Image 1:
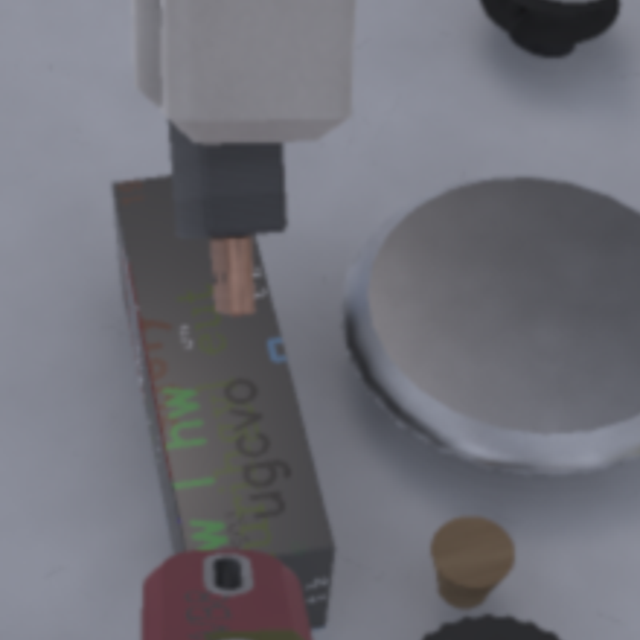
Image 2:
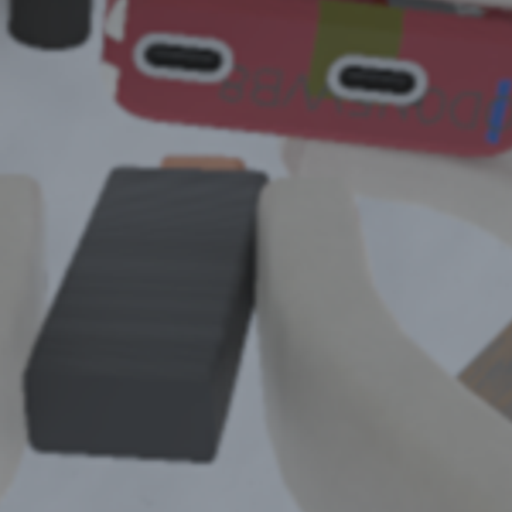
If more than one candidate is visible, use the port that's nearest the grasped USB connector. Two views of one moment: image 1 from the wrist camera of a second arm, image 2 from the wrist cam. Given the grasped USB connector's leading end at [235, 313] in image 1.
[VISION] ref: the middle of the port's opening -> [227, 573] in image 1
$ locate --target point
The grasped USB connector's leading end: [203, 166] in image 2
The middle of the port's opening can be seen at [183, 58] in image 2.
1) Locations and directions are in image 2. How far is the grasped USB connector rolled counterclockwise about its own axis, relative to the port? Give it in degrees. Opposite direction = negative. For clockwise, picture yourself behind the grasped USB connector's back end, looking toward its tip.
11
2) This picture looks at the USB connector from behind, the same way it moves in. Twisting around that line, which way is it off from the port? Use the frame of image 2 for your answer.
Counterclockwise.
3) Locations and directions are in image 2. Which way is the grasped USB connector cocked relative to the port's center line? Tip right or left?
Right
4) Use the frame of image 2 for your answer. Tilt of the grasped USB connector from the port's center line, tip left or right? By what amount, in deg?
Right, 11 deg
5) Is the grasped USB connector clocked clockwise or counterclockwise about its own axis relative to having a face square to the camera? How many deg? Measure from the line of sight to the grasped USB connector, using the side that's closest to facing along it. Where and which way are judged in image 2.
Counterclockwise, 20 deg
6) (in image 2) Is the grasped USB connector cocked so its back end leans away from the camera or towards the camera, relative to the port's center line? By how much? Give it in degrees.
Away, 2 deg
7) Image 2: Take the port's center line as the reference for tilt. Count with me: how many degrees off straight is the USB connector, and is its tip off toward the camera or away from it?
2 degrees, toward the camera.
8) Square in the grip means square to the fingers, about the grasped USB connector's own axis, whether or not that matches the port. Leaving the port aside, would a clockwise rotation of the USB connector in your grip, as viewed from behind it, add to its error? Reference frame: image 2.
No
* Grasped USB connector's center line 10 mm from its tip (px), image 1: [227, 201]
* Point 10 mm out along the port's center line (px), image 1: [227, 483]
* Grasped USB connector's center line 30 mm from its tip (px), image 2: [143, 345]
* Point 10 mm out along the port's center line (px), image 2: [184, 95]
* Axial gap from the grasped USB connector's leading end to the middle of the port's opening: 27.6 mm
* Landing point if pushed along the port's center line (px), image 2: [198, 53]
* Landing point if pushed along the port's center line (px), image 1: [234, 579]
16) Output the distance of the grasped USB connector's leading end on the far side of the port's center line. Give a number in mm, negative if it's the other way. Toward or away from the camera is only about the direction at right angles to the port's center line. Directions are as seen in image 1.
-1.5
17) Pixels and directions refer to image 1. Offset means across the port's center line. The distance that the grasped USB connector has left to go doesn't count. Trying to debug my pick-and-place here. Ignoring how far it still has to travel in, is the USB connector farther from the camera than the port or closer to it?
Closer
